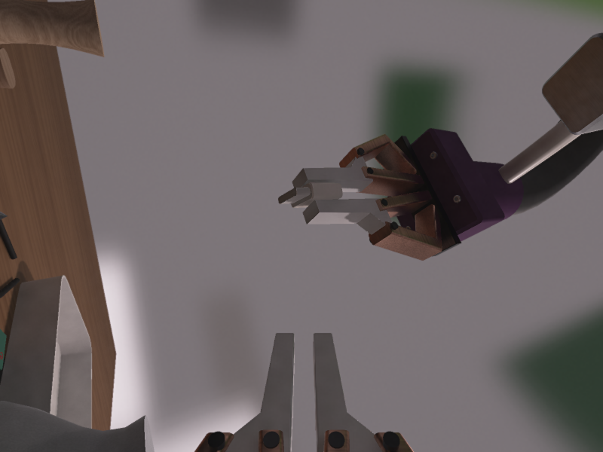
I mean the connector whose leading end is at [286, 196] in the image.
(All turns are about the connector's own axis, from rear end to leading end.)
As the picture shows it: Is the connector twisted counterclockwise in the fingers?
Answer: no
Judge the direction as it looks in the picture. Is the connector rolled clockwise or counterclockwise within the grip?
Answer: clockwise
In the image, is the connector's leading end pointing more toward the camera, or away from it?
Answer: toward
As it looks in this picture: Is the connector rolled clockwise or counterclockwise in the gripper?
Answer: clockwise
